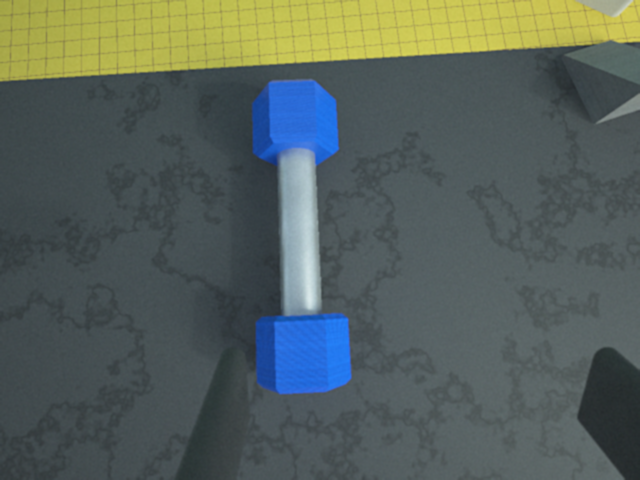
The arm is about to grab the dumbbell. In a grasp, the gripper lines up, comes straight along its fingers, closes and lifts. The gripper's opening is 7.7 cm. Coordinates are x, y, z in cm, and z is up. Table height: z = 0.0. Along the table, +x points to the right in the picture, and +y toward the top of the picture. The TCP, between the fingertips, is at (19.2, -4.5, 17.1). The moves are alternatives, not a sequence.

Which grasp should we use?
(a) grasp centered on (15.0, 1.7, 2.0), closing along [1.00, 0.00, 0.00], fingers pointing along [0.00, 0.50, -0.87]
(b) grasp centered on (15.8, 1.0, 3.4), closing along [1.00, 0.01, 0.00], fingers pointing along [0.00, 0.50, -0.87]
(a)

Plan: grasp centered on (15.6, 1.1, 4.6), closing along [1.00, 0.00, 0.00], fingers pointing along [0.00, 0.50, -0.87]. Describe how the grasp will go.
The fingers miss it, and close on air.

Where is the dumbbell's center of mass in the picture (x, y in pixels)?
(298, 232)

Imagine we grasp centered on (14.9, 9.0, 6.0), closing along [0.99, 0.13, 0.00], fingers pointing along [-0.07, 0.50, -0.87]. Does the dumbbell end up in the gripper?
No.

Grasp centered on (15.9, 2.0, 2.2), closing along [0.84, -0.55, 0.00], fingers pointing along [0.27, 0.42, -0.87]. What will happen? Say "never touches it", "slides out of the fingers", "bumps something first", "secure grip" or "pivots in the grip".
slides out of the fingers

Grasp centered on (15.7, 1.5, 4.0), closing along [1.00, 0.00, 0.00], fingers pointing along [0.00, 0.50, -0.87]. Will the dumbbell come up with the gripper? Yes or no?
No

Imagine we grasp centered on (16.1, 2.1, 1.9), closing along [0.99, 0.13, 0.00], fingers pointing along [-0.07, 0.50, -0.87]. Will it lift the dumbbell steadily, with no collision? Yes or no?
Yes

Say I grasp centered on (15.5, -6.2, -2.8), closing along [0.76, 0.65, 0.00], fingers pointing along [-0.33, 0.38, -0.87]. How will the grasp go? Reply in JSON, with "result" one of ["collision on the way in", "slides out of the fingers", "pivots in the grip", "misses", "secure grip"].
{"result": "collision on the way in"}

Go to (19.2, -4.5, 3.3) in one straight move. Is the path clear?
No.
